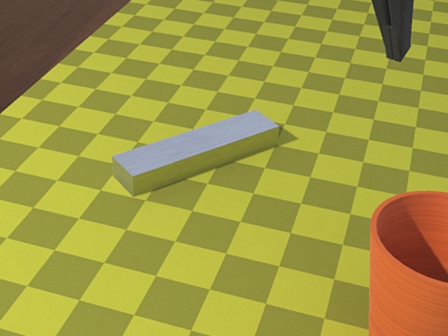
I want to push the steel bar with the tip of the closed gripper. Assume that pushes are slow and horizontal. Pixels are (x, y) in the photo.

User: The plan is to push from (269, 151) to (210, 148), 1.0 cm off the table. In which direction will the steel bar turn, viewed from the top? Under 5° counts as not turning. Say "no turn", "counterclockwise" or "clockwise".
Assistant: counterclockwise
